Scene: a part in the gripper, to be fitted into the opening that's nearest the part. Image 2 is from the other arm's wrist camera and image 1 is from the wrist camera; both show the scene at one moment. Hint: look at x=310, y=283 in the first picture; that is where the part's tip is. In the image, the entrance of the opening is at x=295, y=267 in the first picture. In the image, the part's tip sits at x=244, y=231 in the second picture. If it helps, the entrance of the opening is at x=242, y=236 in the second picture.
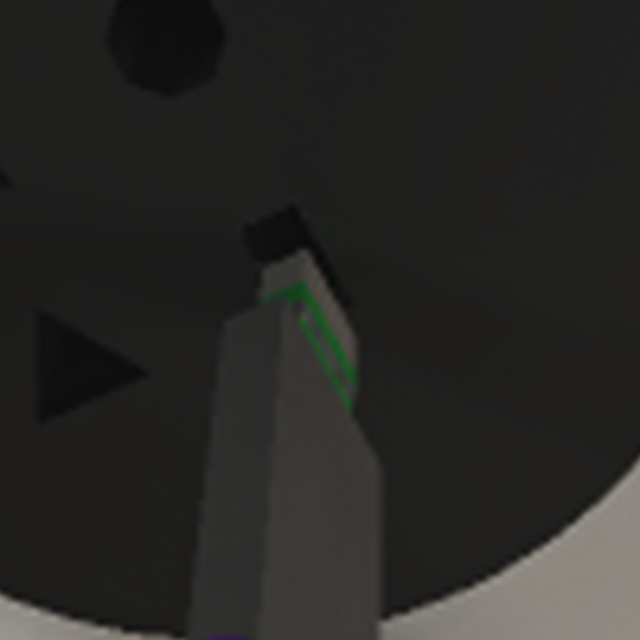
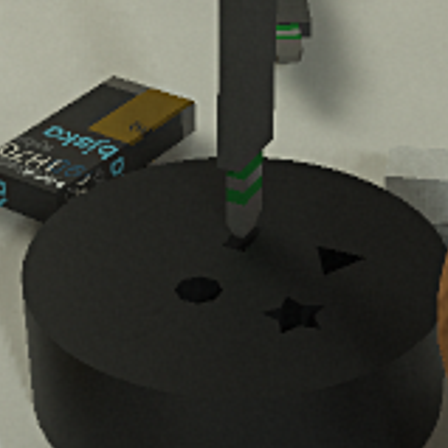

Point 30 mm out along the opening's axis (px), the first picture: x=268, y=510
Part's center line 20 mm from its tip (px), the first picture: x=301, y=446
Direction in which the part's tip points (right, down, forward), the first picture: [0.00, -0.55, 0.84]
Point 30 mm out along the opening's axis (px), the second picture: x=243, y=68
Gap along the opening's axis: 0.2 mm
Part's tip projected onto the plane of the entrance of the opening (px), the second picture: x=244, y=232
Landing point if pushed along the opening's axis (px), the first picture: x=310, y=281

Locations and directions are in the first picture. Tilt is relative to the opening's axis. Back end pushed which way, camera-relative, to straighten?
Toward the camera.

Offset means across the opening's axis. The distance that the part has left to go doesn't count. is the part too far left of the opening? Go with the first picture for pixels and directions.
no

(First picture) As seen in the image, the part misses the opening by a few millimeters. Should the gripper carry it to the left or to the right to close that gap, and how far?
To the left, 1.0 mm

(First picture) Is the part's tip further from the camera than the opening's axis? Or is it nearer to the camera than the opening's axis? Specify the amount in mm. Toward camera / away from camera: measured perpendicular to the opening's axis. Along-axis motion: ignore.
0.9 mm further

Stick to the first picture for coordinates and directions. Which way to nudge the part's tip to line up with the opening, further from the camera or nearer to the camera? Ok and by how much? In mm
0.9 mm nearer

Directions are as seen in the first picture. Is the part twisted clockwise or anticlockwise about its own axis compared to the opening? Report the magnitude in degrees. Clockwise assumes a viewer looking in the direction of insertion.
1.0° clockwise

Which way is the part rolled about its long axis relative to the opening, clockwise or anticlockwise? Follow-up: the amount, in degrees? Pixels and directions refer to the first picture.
1.0° clockwise

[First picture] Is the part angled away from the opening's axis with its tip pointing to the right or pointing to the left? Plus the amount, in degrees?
1.0° left
